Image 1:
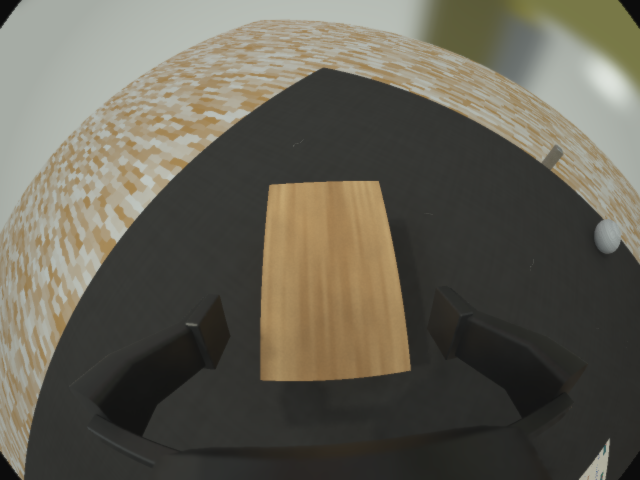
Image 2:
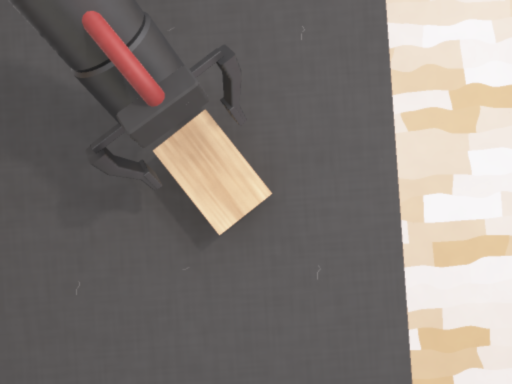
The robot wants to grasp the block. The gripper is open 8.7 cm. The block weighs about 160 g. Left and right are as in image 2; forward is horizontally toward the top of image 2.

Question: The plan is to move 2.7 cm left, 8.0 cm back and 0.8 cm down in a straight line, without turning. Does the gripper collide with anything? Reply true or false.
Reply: true
